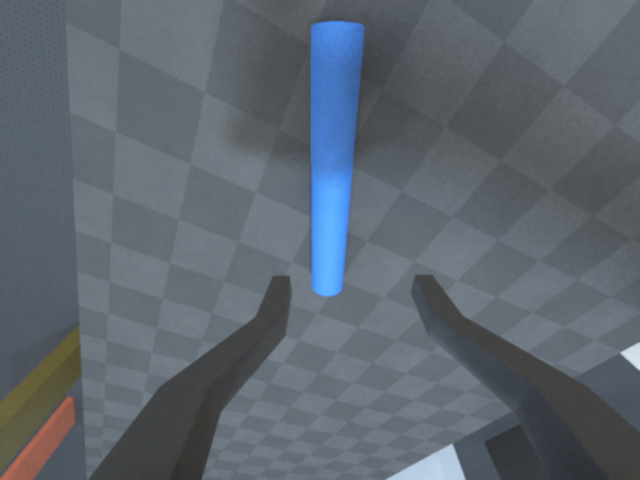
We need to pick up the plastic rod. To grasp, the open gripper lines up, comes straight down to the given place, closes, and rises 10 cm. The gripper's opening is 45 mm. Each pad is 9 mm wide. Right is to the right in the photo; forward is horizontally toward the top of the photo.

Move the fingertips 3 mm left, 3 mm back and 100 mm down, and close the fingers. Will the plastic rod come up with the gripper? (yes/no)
yes
